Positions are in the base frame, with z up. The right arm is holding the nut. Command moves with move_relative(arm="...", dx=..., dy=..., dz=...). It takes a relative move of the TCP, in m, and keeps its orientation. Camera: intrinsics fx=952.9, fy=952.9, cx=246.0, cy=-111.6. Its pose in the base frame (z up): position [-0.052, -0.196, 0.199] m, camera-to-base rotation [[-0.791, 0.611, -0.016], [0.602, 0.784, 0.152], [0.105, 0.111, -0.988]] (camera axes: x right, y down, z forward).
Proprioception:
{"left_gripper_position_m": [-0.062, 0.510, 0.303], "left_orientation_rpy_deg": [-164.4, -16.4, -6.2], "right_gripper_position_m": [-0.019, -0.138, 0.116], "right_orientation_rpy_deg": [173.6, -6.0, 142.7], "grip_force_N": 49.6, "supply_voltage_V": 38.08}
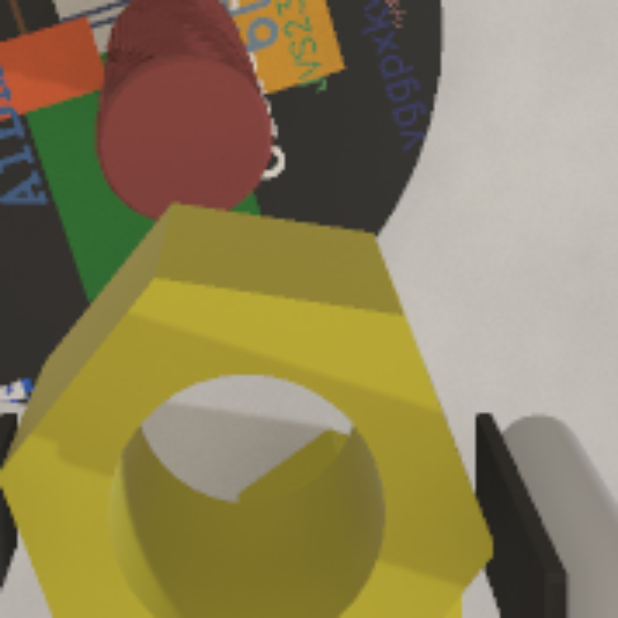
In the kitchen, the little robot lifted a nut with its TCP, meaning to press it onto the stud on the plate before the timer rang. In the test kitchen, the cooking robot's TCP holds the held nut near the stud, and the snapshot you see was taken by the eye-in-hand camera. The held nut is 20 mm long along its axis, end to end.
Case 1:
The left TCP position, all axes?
[-0.062, 0.510, 0.303]
